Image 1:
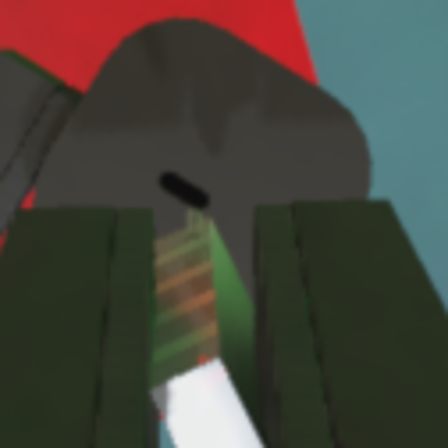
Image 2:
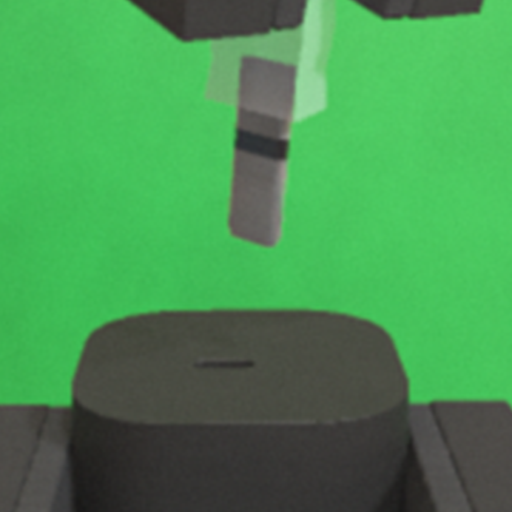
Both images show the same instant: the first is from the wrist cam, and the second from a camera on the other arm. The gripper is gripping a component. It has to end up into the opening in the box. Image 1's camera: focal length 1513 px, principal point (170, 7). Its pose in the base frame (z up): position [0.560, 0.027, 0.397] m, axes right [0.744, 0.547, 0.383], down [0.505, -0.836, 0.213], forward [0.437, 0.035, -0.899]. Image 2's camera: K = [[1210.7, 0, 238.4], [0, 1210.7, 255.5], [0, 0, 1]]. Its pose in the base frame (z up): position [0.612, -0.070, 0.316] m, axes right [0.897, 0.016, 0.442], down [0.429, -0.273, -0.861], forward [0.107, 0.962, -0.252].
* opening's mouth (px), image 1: (183, 190)
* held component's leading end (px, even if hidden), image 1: (201, 232)
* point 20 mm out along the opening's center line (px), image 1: (189, 213)
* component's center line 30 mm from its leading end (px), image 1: (208, 378)
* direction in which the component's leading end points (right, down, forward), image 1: [0.01, -0.14, 0.99]
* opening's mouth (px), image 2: (224, 363)
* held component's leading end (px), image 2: (253, 239)
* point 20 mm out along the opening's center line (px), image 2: (222, 112)
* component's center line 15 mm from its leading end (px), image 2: (270, 45)
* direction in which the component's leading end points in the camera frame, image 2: [-0.08, 0.90, 0.42]
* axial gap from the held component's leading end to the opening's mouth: 11 mm
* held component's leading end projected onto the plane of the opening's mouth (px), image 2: (253, 370)
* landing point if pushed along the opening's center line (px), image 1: (197, 218)

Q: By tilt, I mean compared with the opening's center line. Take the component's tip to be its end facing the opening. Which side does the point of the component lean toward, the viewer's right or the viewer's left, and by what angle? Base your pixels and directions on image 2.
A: The viewer's left, 5°

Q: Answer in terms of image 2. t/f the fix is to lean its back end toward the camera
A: false

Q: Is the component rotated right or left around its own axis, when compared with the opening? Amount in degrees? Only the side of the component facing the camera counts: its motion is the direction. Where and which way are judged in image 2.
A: left, 33°

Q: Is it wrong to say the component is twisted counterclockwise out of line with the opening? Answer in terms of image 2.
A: Yes

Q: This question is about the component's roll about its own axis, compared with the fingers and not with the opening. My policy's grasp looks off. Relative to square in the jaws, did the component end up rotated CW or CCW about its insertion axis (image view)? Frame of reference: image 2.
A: CCW

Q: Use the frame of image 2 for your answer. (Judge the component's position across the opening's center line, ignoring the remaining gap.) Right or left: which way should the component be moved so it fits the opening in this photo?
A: left

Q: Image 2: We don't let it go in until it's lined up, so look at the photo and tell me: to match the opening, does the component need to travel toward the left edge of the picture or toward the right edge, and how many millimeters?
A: Toward the left edge, 2 mm

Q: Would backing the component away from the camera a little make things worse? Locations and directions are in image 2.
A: No

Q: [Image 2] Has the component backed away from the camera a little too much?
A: No

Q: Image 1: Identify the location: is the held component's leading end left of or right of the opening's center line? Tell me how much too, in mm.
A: right, 1 mm

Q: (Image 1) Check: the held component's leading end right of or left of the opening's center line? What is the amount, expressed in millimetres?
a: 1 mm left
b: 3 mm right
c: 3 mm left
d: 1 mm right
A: d
